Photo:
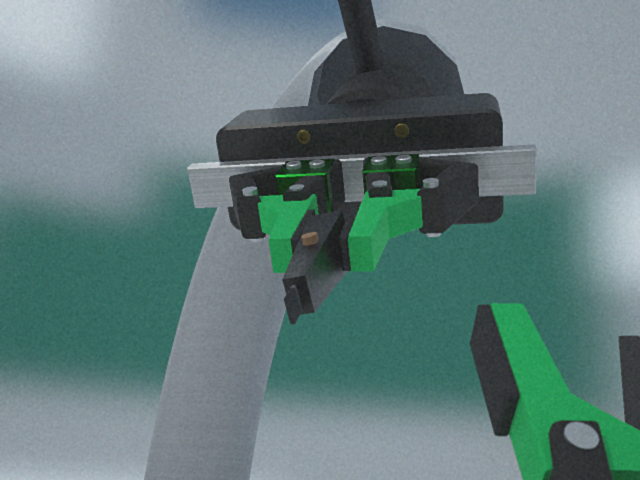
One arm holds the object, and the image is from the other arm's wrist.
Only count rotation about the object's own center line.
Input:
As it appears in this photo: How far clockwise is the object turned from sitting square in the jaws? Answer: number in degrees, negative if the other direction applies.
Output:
-9
